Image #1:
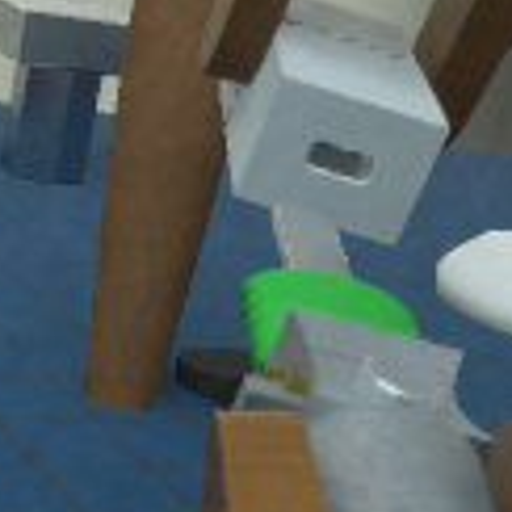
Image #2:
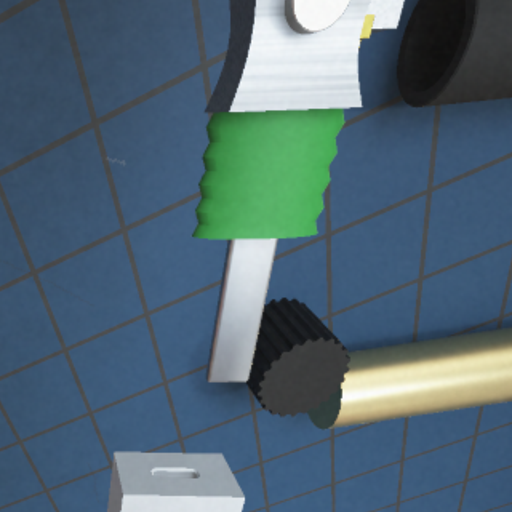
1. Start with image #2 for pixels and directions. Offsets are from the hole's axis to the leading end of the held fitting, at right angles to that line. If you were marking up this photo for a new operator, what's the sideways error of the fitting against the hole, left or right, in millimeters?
Right, 3.7 mm
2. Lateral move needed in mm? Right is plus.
-3.7 mm
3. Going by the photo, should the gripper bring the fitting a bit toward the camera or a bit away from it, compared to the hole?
A bit toward the camera, 2.2 mm.
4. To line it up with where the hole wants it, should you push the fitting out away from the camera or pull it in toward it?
Pull in
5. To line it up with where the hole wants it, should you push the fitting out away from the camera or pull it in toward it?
Pull in
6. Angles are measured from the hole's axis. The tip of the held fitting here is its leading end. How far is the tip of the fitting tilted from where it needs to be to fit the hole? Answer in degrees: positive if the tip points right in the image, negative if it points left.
+2°
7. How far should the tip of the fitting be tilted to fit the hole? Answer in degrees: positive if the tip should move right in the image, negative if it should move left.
-2°
